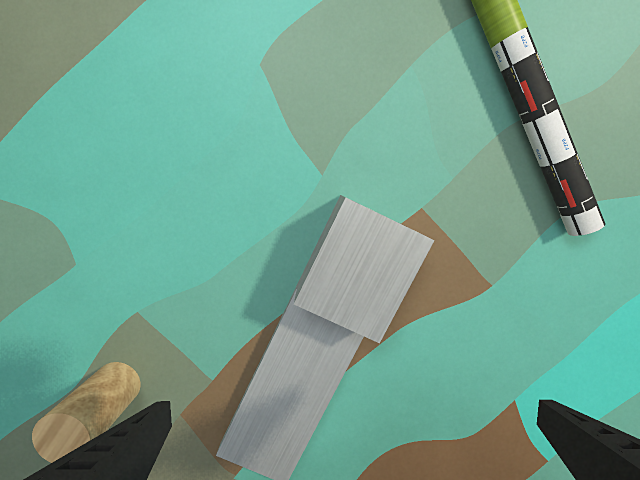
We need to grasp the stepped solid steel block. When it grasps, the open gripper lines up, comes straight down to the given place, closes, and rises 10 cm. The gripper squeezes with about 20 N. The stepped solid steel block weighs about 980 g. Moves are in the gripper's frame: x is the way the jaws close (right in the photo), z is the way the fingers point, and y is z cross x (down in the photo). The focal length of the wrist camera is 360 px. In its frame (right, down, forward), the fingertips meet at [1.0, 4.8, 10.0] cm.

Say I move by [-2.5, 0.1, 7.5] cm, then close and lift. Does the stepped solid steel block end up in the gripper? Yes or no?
No

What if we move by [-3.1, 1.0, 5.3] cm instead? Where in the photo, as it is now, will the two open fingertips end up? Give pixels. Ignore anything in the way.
[150, 356] and [388, 356]

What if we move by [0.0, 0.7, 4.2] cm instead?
[215, 361] and [472, 360]
